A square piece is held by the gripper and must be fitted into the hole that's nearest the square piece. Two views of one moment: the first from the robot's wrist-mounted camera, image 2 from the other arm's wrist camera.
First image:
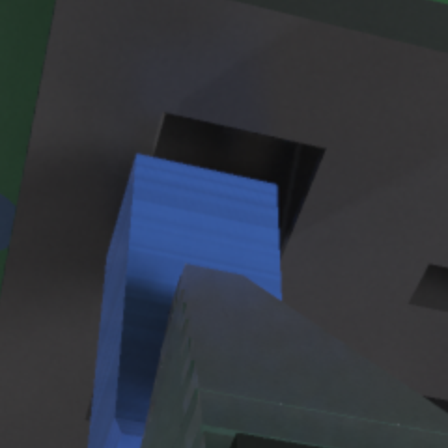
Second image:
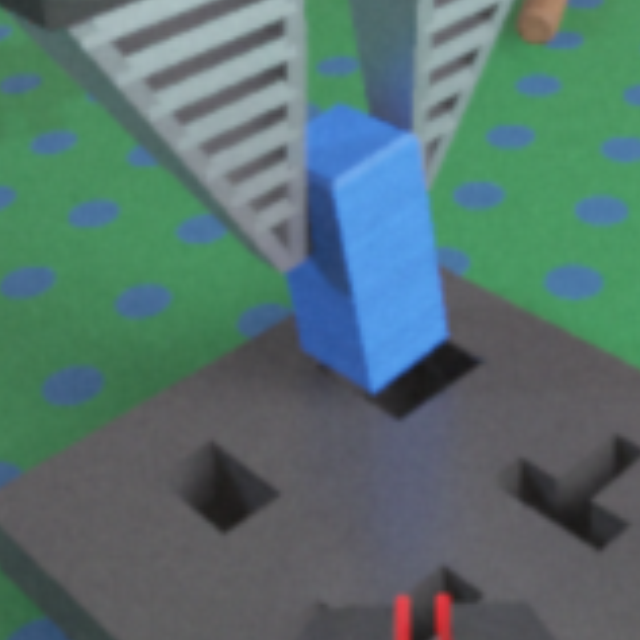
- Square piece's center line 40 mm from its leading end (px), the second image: (340, 158)
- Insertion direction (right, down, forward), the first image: [0.00, -0.71, 0.70]
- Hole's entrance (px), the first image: (222, 198)
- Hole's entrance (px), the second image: (400, 364)
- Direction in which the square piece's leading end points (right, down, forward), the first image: [0.03, -0.77, 0.64]
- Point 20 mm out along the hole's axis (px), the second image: (392, 270)
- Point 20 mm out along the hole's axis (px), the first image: (227, 297)
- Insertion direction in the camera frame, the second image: [0.07, 0.86, 0.50]
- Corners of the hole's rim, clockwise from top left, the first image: (165, 115), (322, 150), (272, 272), (128, 243)
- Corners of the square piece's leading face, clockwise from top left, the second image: (312, 352), (376, 305), (439, 340), (373, 391)
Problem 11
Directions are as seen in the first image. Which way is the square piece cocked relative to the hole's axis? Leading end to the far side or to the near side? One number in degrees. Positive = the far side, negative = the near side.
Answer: -5
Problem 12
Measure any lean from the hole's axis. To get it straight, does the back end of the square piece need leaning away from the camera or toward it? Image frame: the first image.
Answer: Toward the camera
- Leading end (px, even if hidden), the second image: (375, 346)
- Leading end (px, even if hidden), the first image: (188, 216)
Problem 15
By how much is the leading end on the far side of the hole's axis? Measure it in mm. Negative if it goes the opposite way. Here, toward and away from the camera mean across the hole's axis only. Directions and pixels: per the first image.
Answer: 0.6
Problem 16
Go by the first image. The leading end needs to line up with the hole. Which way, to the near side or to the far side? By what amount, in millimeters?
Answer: Near side, 0.6 mm
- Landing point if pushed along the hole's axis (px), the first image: (188, 203)
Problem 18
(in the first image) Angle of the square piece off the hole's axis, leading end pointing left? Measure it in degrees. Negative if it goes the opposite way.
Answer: -2
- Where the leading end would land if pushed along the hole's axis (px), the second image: (376, 359)
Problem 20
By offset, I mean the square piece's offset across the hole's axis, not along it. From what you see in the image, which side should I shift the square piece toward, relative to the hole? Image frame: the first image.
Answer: The right
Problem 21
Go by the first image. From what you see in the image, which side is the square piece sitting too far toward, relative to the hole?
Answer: The left
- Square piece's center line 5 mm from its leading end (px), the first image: (187, 243)
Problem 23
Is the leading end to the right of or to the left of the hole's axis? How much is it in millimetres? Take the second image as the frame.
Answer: Left, 4.1 mm
